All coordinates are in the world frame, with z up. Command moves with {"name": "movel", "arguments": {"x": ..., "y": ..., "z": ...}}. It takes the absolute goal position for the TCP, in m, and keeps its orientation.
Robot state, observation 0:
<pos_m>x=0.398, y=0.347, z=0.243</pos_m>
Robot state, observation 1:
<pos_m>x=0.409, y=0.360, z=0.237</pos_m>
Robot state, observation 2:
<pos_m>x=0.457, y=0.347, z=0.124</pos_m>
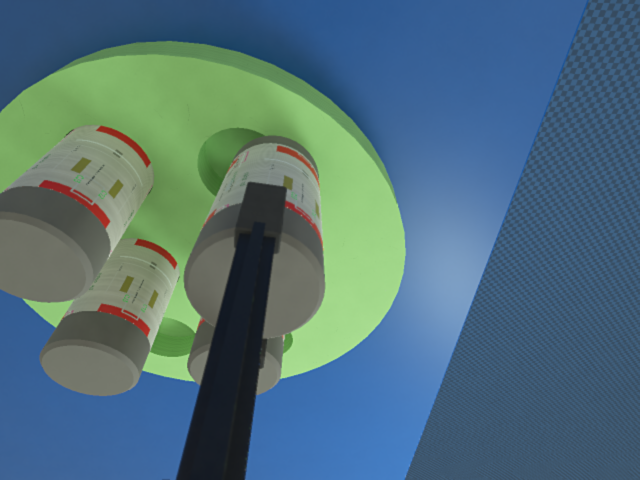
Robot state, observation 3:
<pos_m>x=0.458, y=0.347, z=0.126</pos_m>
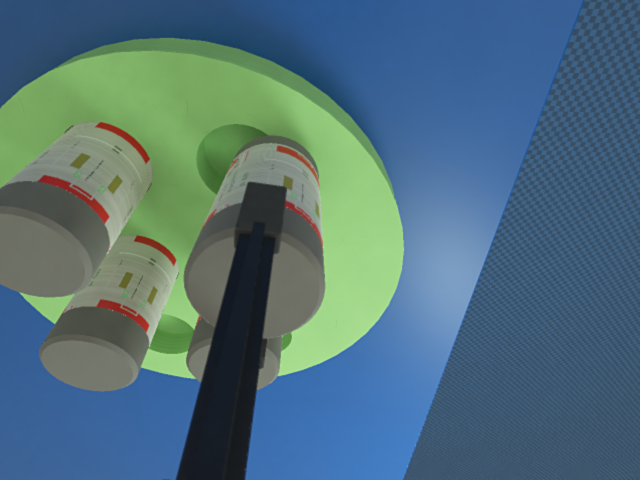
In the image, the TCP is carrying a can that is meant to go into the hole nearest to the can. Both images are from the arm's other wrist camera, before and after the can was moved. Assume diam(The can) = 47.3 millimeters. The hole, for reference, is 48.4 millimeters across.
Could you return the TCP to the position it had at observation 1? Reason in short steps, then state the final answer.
Now at x=0.458, y=0.347, z=0.126
Move by x=-0.049, y=0.013, z=0.111
x: 0.458 - 0.049 = 0.409
y: 0.347 + 0.013 = 0.360
z: 0.126 + 0.111 = 0.237
Answer: {"name": "movel", "arguments": {"x": 0.409, "y": 0.360, "z": 0.237}}
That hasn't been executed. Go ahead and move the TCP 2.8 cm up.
{"name": "movel", "arguments": {"x": 0.458, "y": 0.347, "z": 0.154}}
